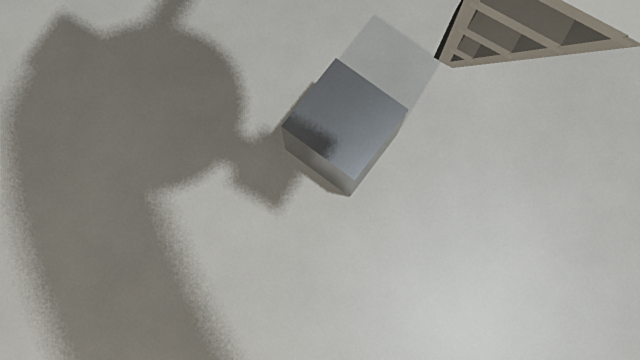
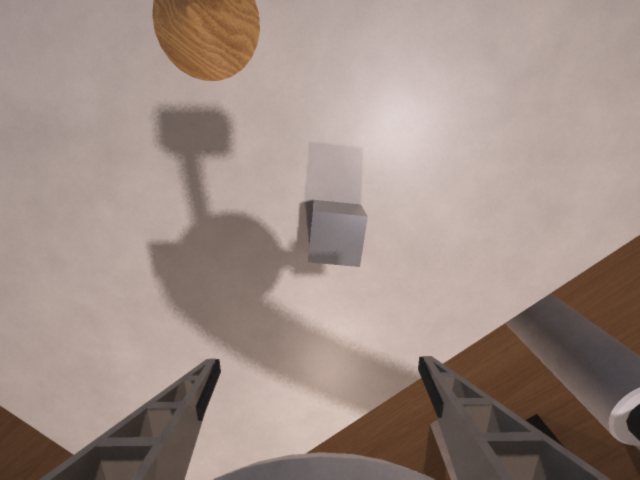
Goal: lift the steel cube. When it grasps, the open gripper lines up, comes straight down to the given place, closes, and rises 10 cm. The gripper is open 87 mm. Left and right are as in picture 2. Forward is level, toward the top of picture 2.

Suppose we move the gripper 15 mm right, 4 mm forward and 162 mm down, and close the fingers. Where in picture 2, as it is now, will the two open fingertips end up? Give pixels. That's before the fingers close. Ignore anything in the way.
(286, 239) and (383, 238)

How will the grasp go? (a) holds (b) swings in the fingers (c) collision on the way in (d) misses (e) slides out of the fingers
a

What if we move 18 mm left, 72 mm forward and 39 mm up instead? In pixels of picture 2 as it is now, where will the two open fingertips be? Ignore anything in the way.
(83, 237) and (416, 234)

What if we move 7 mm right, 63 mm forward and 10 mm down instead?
(229, 220) and (441, 218)
